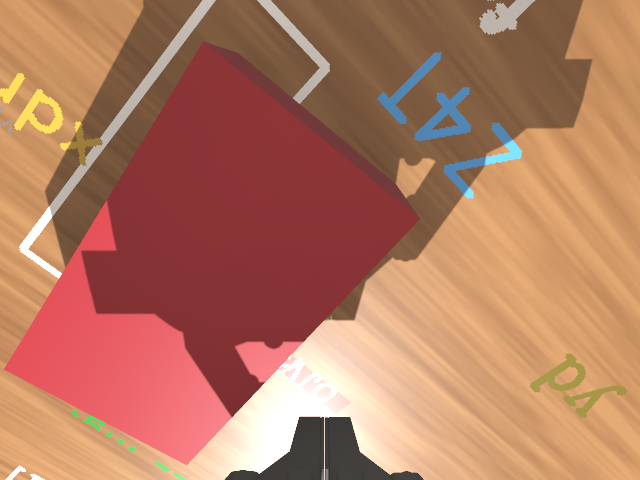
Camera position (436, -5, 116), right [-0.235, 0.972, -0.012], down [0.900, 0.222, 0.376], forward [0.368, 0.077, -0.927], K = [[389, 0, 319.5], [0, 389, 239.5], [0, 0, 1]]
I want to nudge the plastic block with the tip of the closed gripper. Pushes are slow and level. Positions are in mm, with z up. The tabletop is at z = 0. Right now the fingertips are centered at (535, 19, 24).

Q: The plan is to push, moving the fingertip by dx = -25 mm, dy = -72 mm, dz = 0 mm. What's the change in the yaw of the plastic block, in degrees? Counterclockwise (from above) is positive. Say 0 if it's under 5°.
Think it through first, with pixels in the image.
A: The push goes from (324, 427) to (94, 314).
In the image, it goes mostly left.
The center of mass is at (210, 271). Projected to the push's height, it's at (203, 283).
The push's line passes below the center of mass.
Pushing left, below the center of mass, turns it clockwise.
Answer: -47

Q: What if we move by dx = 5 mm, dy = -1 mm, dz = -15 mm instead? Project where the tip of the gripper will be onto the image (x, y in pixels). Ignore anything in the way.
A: (318, 402)

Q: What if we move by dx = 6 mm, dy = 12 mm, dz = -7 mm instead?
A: (354, 431)
